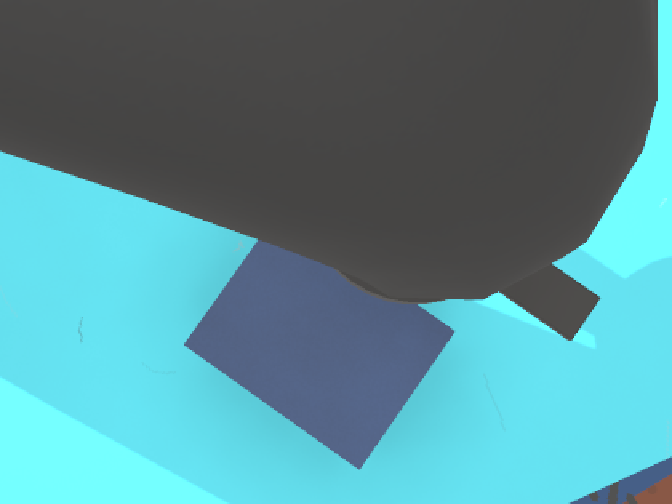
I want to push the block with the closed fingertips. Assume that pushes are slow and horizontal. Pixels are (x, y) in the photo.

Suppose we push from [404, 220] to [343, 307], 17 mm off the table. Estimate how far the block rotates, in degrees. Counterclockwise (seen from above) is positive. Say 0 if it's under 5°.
0
